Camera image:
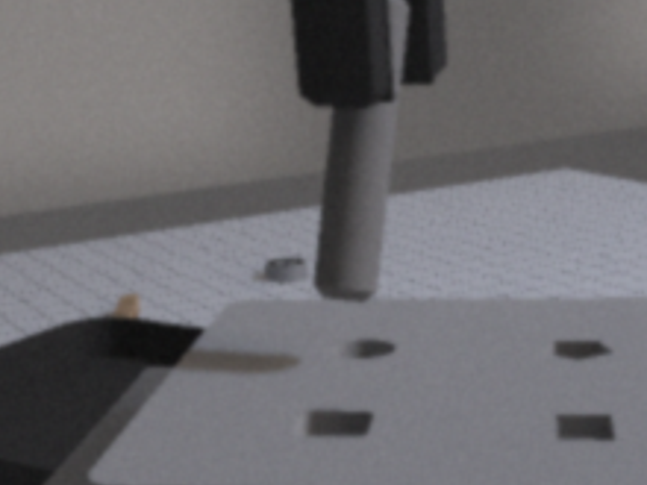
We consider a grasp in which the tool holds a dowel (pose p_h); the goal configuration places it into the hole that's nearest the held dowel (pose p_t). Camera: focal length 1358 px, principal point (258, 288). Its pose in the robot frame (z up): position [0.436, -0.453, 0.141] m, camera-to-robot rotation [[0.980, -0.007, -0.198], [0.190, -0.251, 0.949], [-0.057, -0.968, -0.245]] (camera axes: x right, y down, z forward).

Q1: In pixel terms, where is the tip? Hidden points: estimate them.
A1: (343, 300)
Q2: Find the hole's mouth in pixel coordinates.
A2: (363, 348)
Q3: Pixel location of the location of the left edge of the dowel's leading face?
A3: (322, 297)
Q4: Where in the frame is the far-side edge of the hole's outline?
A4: (363, 339)
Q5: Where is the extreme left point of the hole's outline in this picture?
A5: (331, 350)
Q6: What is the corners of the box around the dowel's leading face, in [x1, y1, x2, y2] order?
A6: [322, 297, 364, 302]
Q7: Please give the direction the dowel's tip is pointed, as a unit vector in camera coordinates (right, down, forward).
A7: [-0.11, 0.99, 0.01]
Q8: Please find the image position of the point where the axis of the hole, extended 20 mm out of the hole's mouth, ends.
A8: (358, 218)
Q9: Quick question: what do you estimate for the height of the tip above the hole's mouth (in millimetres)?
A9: 10
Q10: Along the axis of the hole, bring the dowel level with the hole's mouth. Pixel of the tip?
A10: (346, 363)
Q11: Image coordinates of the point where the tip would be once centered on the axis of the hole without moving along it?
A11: (361, 287)
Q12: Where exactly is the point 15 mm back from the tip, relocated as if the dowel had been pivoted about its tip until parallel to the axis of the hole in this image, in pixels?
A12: (339, 197)
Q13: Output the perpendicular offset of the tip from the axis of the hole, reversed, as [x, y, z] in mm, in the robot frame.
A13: [1.8, 7.2, 0.0]
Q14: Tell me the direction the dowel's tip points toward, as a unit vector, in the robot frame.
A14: [-0.12, -0.26, -0.96]
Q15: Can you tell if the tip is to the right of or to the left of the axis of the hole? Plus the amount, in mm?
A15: 3 mm left
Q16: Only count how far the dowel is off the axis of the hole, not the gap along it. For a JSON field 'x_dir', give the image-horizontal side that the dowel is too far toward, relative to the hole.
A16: left
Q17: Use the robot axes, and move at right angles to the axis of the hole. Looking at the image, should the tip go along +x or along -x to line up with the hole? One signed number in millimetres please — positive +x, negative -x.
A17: 2
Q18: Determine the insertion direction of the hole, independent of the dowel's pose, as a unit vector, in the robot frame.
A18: [0.00, 0.00, -1.00]
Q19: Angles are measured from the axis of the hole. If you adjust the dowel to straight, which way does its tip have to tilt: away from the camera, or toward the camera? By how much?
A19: Away from the camera, 14.0 degrees
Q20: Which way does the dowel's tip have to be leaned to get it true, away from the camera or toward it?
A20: Away
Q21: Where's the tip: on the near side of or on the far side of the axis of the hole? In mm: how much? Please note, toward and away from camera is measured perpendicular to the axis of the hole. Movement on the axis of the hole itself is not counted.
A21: 7 mm to the near side
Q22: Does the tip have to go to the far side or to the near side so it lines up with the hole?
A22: far side
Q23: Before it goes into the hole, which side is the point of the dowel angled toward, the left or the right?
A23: It's angled toward the left.
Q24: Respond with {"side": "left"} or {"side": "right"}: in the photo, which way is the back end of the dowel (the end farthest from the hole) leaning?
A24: {"side": "right"}
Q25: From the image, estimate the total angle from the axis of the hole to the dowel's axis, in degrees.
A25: 16.4
